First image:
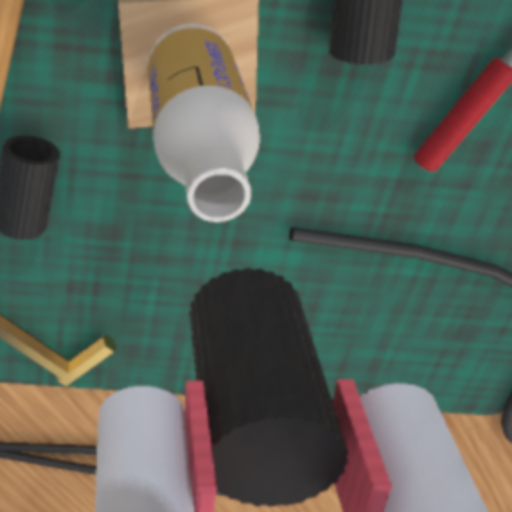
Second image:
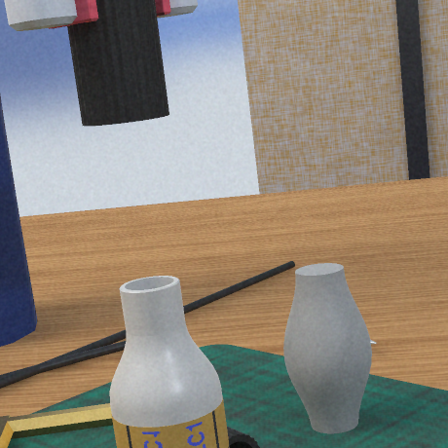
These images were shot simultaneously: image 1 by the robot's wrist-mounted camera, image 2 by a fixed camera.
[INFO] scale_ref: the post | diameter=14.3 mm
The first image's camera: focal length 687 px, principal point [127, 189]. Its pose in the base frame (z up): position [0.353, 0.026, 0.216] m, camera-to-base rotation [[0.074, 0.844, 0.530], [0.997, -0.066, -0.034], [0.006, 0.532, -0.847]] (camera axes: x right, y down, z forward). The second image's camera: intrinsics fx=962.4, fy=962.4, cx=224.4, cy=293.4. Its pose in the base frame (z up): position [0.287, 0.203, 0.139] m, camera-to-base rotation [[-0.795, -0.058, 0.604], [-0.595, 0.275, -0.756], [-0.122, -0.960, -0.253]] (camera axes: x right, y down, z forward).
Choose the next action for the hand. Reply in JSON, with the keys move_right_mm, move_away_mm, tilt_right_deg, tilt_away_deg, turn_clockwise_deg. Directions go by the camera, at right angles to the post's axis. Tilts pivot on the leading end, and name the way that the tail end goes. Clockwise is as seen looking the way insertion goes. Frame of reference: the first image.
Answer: {"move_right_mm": 0.0, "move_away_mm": 0.2, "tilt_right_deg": 0, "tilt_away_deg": 0, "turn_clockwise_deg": 0}
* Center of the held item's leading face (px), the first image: [244, 311]
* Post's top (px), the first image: [219, 196]
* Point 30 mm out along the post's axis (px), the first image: [238, 282]
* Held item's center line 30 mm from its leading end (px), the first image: [274, 455]
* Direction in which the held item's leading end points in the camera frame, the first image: [0.00, -0.53, 0.85]
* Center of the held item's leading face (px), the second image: [126, 120]
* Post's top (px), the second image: [149, 283]
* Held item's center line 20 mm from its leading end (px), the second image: [113, 28]
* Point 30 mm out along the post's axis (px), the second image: [130, 156]
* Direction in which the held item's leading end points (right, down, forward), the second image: [0.12, 0.96, 0.25]
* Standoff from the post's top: 38.3 mm
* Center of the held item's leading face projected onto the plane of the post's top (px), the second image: [150, 283]
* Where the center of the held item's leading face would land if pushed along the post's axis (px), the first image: [219, 195]
